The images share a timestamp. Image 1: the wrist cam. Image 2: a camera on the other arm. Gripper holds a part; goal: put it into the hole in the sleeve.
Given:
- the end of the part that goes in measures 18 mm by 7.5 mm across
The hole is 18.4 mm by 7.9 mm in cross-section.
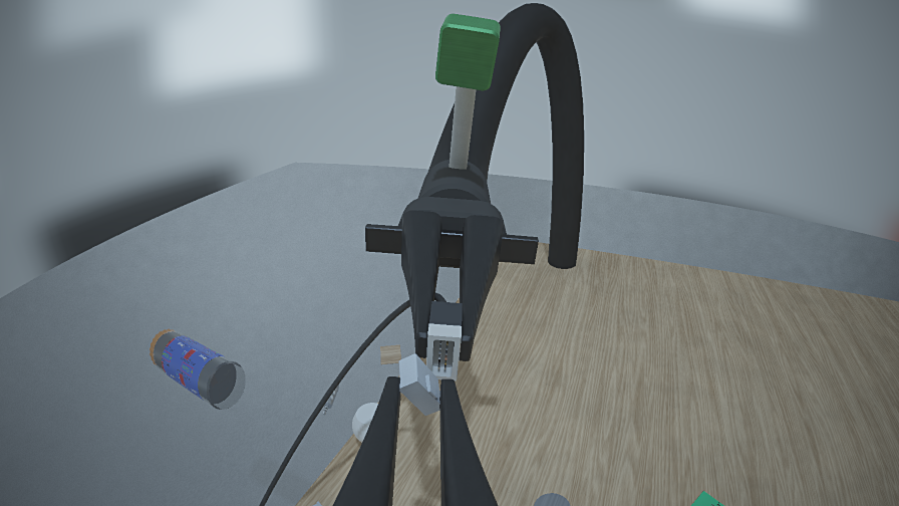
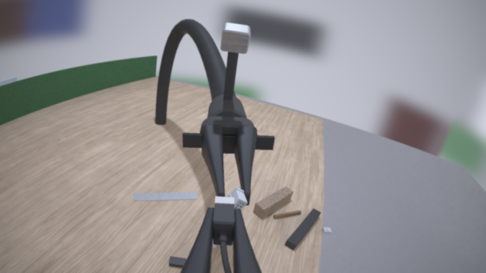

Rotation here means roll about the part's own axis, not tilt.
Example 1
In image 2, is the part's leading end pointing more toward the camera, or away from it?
toward
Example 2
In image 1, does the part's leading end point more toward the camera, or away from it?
away
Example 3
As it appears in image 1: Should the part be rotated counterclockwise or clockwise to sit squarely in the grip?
clockwise
